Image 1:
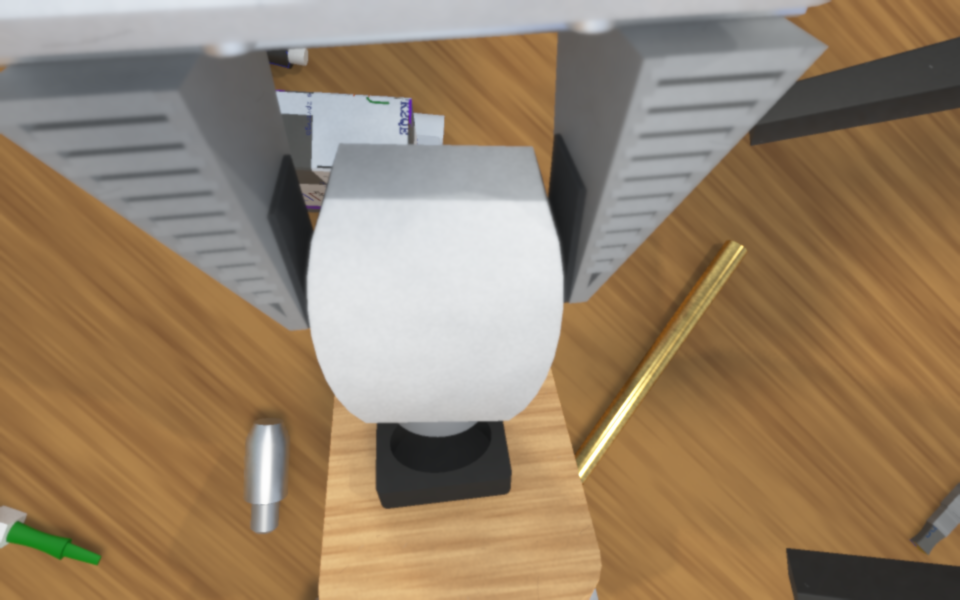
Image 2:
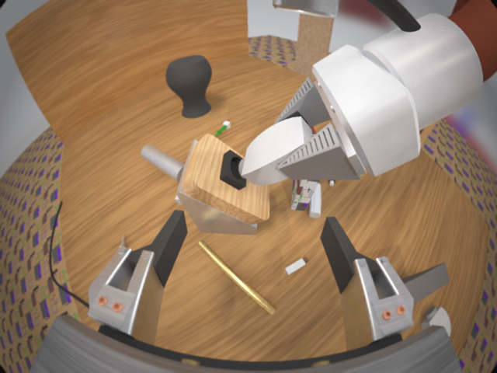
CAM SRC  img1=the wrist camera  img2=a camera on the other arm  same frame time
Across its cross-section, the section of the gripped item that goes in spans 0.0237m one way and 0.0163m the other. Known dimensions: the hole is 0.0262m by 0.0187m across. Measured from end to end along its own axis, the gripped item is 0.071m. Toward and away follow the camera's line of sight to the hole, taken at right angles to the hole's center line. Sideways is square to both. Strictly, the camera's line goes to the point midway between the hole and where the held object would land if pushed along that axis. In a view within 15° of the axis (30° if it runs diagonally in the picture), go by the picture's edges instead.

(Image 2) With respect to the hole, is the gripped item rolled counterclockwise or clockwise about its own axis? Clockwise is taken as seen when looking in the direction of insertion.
clockwise
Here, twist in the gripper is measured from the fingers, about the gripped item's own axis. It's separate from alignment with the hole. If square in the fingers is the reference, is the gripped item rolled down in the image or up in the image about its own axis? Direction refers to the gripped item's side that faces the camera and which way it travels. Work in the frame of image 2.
up
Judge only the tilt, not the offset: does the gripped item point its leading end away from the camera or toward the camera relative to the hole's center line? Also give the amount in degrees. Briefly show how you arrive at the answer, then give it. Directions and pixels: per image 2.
If it were straight, the gripped item would be seen about 55° from end-on
It's seen about 52° from end-on
Its tail end leans 55 - 52 = 3° toward the camera, so its leading end points away from the camera
=> 3° away
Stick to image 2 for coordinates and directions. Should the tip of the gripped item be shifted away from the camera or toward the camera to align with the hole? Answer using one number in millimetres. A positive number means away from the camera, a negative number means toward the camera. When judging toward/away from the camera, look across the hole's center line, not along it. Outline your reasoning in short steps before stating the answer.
Image 2: leading end at (244, 168), hole at (237, 167)
Image 1: leading end at (438, 410), hole at (440, 438)
Let g be the gap along the axis, d the offset away from image 2's camera, and s the offset downward in image 2
s ≈ 4.7 mm
In image 2 it looks 5.2 mm out along the axis: 0.8 g + 0.6 d - 0.01 s = 5.2
In image 1 it looks 0.2 mm across the axis (right is positive): -0.76 d + 0.65 s = 0.2
Solving: g = 3.7 mm, d = 3.8 mm
=> -3.8
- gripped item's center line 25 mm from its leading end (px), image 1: (437, 349)
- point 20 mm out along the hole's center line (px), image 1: (435, 394)
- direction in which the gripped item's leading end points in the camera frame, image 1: [-0.05, 0.70, 0.71]
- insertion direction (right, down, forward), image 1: [0.02, 0.70, 0.72]
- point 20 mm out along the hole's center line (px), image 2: (252, 158)
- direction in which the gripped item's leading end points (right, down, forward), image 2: [-0.71, 0.32, 0.63]
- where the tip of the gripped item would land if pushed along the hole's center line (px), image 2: (242, 170)
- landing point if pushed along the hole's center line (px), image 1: (438, 417)
